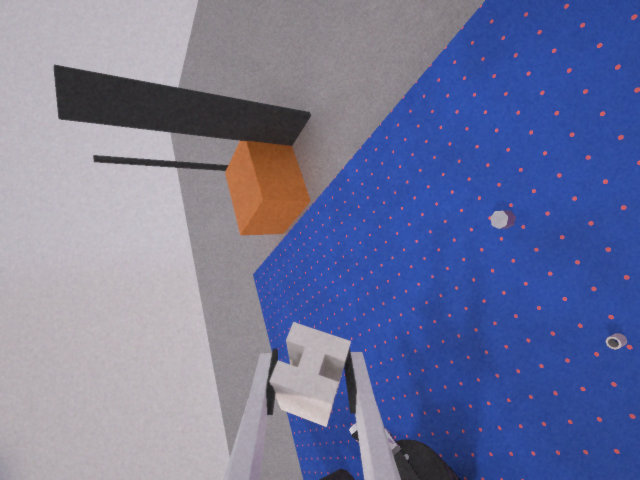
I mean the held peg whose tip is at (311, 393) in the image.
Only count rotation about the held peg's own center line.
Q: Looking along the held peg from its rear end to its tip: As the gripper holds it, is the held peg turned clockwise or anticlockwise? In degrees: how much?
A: Clockwise, 20 degrees

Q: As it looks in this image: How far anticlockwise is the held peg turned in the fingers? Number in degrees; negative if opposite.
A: -20

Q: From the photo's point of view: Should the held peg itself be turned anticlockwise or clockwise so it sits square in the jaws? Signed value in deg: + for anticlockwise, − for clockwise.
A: 20
